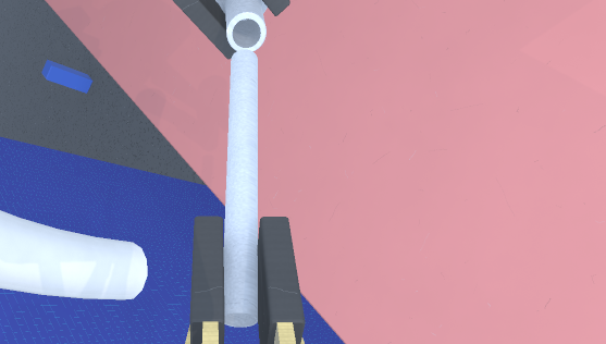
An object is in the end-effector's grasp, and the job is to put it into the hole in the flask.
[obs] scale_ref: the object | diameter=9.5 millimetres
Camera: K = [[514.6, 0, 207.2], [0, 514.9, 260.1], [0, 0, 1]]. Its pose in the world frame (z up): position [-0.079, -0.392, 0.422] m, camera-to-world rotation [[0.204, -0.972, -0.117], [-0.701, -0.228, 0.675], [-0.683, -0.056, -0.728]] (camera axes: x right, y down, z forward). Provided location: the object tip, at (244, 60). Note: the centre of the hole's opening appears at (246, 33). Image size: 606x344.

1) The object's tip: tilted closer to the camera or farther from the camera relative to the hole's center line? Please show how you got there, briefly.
If it were straight, the object would be seen about 22° from end-on
It's seen about 39° from end-on
Its rear end leans 39 - 22 = 17° farther from the camera, so its tip points closer to the camera
Final answer: closer
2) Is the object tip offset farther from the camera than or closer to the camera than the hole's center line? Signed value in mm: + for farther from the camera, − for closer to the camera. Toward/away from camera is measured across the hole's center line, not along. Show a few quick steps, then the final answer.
Tip at (244, 60), hole at (246, 33)
Gap along the axis ≈ 12.0 mm
Pushed straight in, it lands at (242, 47)
Its miss has a component of 13.5 px farther from the camera
Scale that way ≈ 2.77 px/mm
Offset = 13.5 / 2.77 = 4.9 mm
Final answer: 4.9
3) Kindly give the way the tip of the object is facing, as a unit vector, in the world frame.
[0.80, 0.50, -0.34]
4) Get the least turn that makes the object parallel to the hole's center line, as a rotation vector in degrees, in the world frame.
[-2, 12, 13]
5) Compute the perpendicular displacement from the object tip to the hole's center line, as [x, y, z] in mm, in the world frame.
[4.3, -2.3, 2.0]
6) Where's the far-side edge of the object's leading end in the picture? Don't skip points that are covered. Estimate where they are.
(246, 71)
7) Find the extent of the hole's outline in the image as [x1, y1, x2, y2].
[232, 18, 260, 48]
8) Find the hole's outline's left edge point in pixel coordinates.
(232, 36)
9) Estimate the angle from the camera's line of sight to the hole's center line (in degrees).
19
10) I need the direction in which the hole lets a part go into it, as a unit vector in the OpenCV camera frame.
[0.01, -0.68, 0.73]
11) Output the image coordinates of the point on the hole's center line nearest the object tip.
(248, 46)
